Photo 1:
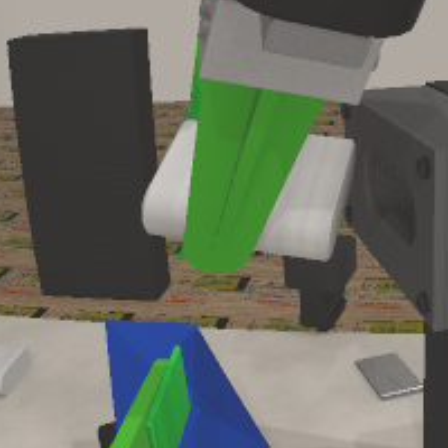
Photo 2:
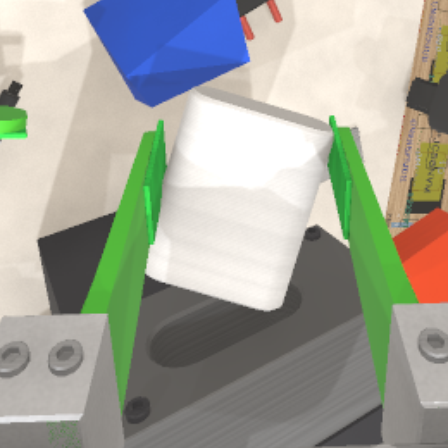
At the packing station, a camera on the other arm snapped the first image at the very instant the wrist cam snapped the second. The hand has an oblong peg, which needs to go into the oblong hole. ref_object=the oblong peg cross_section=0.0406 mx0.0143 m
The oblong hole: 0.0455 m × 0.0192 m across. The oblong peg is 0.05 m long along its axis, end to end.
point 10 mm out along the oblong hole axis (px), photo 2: (223, 284)
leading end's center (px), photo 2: (210, 282)
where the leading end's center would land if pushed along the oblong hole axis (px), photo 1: (391, 192)
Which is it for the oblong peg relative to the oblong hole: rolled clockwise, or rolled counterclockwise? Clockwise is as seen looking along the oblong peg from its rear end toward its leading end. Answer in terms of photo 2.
clockwise
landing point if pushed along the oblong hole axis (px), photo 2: (217, 328)
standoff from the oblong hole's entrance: 13.7 mm
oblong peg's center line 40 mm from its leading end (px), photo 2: (253, 143)
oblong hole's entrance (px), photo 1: (386, 196)
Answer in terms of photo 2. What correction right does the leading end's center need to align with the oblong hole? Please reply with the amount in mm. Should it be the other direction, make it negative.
3.4
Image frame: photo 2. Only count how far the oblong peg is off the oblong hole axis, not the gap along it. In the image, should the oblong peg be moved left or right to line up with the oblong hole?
Right
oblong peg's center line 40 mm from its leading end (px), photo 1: (200, 178)
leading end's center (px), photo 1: (342, 198)
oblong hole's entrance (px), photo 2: (228, 316)
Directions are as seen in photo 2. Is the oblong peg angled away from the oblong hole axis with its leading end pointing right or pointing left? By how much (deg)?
left, 24.8°
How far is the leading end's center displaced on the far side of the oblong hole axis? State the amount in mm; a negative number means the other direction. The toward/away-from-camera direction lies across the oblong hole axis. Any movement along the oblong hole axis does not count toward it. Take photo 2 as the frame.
-3.7
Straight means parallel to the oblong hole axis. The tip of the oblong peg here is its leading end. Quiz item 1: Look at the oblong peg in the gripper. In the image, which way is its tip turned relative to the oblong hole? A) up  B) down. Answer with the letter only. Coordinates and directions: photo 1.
B
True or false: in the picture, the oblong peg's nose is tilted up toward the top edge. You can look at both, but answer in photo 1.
False
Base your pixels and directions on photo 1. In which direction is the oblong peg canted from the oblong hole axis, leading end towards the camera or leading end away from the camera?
towards
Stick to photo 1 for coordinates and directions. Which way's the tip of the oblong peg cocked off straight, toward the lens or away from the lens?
Toward
